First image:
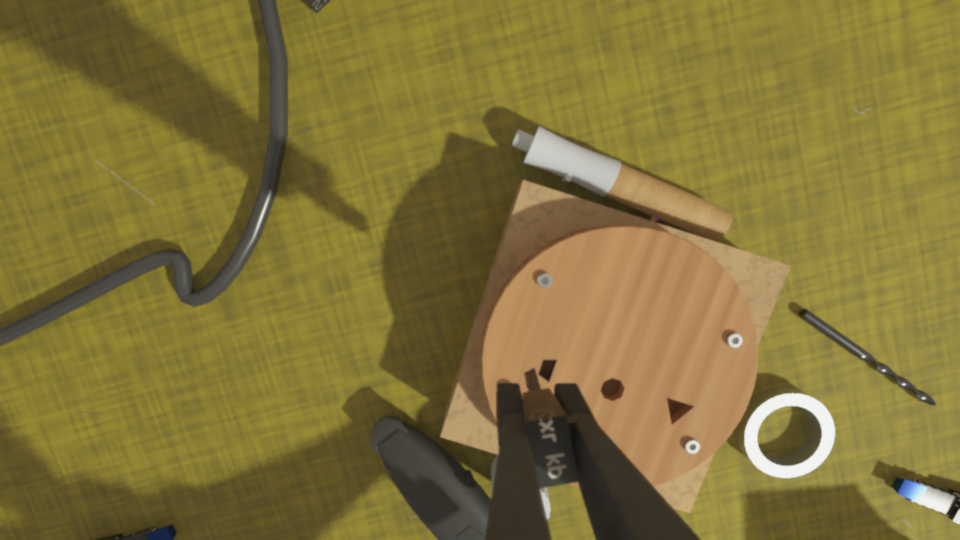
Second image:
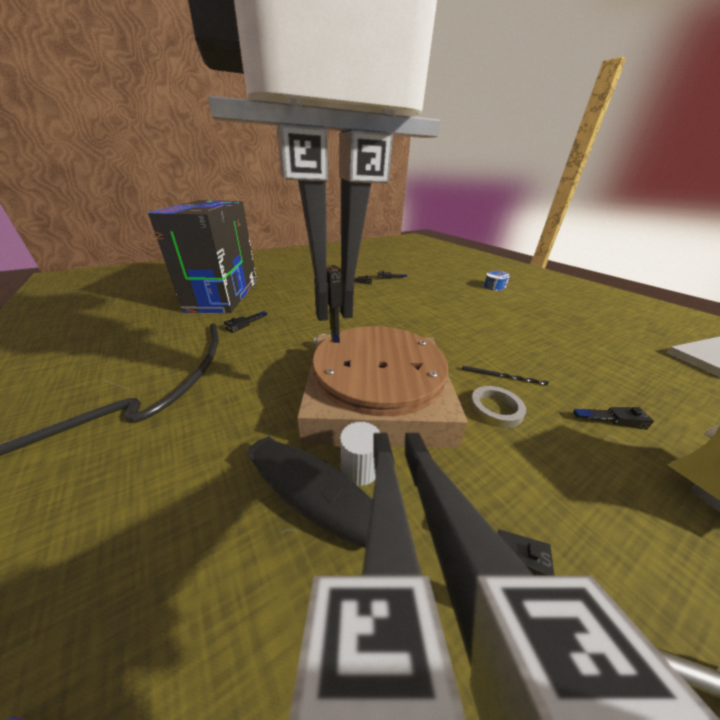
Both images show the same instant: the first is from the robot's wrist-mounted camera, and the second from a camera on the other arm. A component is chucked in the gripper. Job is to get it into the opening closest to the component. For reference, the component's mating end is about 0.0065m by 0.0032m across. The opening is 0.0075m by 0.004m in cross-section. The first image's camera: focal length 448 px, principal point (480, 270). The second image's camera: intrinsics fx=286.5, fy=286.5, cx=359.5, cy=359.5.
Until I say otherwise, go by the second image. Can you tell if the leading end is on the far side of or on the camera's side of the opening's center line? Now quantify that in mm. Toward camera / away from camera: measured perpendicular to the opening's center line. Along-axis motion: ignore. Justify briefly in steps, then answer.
The second image: leading end at (335, 341), opening at (347, 363)
The first image: leading end at (530, 379), opening at (546, 369)
Let g be the gap along the axis, d the offset away from the second image's camera, and s the offset to the right in the second image
s ≈ -7.1 mm
In the second image it looks 13.3 mm out along the axis: 0.82 g + 0.57 d + 0.01 s = 13.3
In the first image it looks 1.0 mm out along the axis: 0.36 g - 0.76 d + 0.54 s = 1.0
Solving: g = 15.6 mm, d = 1.0 mm
Final answer: Far side, 1.0 mm
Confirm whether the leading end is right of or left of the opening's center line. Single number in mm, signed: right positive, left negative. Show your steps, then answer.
Leading end at (335, 341), opening at (347, 363)
Gap along the axis ≈ 15.7 mm
Pushed straight in, it lands at (335, 362)
Its miss has a component of 11.3 px left
Scale that way ≈ 1.59 px/mm
Offset = 11.3 / 1.59 = 7.1 mm
Final answer: -7.1
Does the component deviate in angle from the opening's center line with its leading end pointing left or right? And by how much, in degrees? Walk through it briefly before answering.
Leading end at (335, 341)
30 mm back along its center line: (333, 292)
If it were straight, that would be at (334, 293)
The difference has a component of 1.1 px left
At about 1.85 px/mm, that's 1.1 / 1.85 = 0.6 mm
Its rear end leans asin(0.6 / 30) = 1° that way, so its leading end points right
Final answer: Right, 1 degree
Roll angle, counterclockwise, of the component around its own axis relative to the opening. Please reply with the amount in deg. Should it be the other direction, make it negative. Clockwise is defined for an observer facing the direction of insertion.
28
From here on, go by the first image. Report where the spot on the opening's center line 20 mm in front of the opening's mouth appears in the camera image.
(556, 394)
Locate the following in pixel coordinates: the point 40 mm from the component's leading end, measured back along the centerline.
(549, 445)
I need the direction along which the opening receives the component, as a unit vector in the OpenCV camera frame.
[0.01, -0.12, 0.99]
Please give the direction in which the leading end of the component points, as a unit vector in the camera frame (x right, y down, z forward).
[0.02, -0.08, 1.00]
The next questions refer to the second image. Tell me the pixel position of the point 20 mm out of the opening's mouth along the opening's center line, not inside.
(347, 335)
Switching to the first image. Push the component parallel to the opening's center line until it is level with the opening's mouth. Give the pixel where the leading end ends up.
(525, 360)
